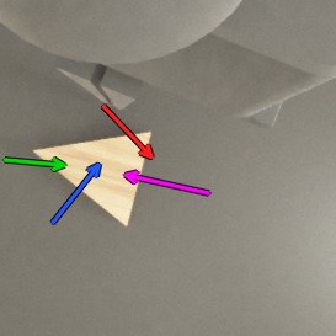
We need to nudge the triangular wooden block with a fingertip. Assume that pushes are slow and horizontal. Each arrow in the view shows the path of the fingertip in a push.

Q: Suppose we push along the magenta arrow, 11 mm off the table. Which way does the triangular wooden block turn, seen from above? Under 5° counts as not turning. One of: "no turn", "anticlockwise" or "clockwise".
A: no turn
